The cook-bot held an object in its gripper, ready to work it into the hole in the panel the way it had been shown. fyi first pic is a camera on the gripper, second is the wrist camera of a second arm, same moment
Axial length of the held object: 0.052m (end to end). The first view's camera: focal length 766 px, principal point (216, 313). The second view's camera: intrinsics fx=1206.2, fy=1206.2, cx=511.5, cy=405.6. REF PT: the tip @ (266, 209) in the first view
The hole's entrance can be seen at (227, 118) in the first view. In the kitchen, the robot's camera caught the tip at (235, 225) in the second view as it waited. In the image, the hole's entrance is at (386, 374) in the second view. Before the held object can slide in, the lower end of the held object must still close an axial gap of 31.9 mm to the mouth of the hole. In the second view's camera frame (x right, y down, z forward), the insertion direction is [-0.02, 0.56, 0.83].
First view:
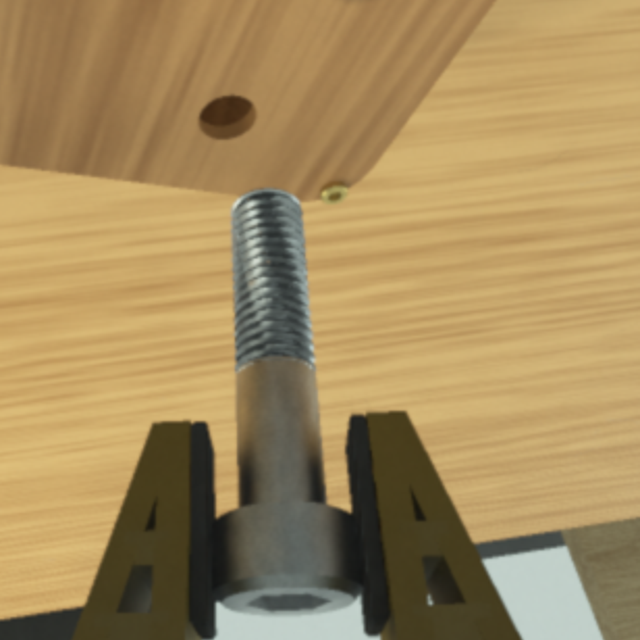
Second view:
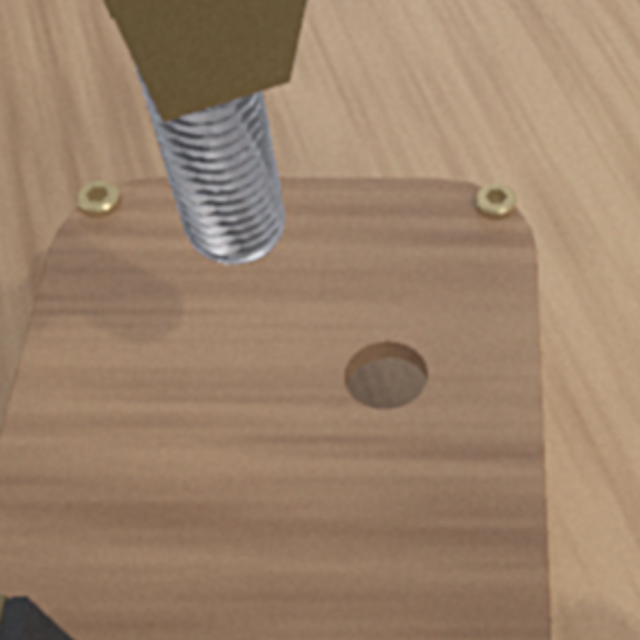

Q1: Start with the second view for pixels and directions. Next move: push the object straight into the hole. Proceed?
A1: No. Tilt the object's tail end 8° away from the camera, pivoting on its tip. Shift the object 13 mm right and 2 mm away from the camera. Then slide it straight in.
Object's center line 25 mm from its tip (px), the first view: (275, 369)
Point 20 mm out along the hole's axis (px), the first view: (247, 206)
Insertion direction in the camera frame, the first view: [-0.15, -0.84, 0.52]
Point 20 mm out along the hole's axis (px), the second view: (374, 268)
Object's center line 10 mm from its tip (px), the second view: (220, 162)
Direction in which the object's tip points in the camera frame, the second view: [-0.07, 0.44, 0.90]
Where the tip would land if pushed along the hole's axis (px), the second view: (279, 406)
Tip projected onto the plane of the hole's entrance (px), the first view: (228, 55)
